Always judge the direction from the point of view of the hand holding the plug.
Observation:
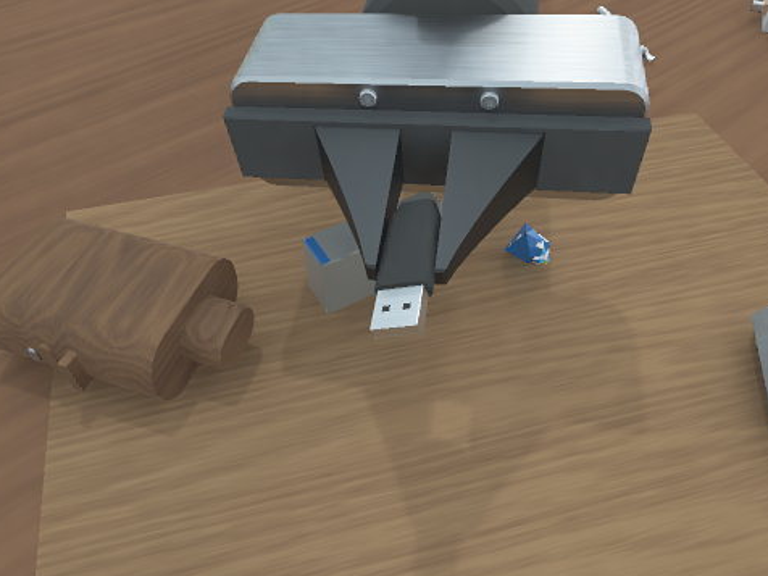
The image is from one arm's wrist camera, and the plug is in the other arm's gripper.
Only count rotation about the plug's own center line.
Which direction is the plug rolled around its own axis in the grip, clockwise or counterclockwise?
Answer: Clockwise
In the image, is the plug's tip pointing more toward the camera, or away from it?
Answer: Toward
